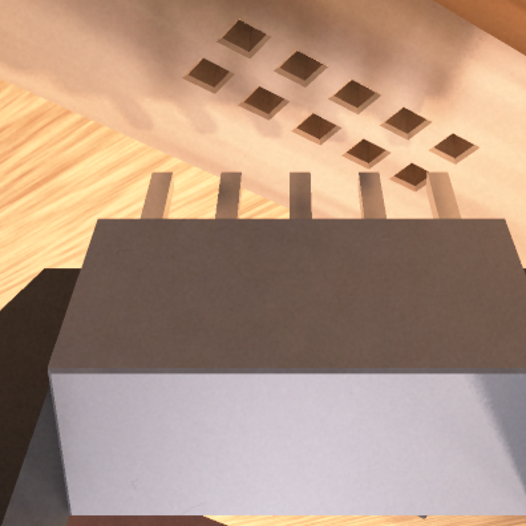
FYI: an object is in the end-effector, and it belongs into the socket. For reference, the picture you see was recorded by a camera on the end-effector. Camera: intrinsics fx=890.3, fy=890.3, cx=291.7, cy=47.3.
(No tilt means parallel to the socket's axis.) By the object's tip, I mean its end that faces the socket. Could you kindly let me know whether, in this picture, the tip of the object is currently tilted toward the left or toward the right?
The tip is tilted toward the left.

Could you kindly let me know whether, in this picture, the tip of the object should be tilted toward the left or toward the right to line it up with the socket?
The tip should be tilted toward the right.

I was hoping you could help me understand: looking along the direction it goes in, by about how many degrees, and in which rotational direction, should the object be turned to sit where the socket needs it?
35° clockwise

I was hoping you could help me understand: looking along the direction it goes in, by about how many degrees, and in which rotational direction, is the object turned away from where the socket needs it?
35° counterclockwise

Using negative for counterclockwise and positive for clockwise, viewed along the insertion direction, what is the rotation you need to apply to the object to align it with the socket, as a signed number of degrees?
+35°

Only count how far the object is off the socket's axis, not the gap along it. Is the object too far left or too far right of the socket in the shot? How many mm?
Left, 3.6 mm

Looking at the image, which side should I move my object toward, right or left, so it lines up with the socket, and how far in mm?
Right, 3.6 mm

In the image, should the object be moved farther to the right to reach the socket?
Yes

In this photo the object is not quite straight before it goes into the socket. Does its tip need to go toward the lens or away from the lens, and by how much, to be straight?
Toward the lens, 21°

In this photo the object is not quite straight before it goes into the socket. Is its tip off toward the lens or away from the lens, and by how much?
Away from the lens, 21°

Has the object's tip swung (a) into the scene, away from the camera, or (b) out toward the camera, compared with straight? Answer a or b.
a

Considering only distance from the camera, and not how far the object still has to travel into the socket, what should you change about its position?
Move it closer to the camera
